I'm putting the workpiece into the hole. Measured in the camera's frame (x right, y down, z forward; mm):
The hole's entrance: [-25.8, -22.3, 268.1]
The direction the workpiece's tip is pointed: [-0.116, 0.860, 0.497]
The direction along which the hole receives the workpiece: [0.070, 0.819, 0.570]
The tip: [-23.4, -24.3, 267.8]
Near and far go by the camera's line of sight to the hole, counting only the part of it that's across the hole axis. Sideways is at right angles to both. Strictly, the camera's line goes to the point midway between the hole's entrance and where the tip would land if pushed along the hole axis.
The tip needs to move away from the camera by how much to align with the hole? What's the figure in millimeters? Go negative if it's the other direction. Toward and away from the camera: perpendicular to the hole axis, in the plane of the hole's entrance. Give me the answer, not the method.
-0.5

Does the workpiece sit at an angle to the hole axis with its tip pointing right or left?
Left

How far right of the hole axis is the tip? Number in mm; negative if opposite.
2.6

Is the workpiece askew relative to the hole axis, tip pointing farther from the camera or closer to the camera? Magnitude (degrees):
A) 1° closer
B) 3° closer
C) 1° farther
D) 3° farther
B
